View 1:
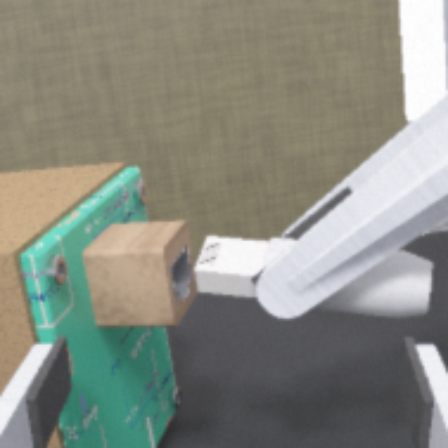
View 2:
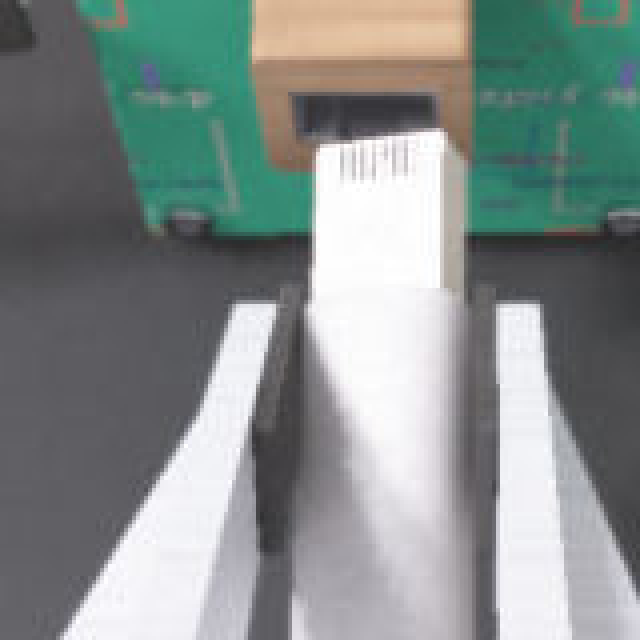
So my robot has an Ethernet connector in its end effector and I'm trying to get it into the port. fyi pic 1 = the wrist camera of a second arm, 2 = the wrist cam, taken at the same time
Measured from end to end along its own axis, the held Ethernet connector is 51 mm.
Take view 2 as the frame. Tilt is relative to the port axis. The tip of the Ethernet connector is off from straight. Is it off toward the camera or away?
toward

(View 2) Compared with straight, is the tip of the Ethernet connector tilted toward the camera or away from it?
The tip is tilted 8° toward the camera.
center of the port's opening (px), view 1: [181, 272]
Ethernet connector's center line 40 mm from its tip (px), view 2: [383, 591]
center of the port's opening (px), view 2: [366, 117]
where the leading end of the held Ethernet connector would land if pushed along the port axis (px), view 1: [183, 264]
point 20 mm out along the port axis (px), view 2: [361, 311]
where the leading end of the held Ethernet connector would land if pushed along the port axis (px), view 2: [393, 111]

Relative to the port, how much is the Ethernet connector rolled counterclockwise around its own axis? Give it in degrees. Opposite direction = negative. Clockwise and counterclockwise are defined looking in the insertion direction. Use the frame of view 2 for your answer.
18

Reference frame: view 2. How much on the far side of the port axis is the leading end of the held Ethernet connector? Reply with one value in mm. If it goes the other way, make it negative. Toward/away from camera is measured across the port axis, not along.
-1.1

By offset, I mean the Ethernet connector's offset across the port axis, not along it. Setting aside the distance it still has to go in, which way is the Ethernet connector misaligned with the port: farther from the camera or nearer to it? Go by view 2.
Nearer
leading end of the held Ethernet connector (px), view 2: [392, 152]
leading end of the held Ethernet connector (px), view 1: [202, 263]
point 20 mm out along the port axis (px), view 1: [267, 270]

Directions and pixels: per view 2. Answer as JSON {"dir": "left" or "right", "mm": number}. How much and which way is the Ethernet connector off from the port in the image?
{"dir": "right", "mm": 2.5}

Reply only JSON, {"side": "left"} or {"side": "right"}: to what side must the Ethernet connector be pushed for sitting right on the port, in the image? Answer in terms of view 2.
{"side": "left"}
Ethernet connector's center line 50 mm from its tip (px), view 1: [423, 287]
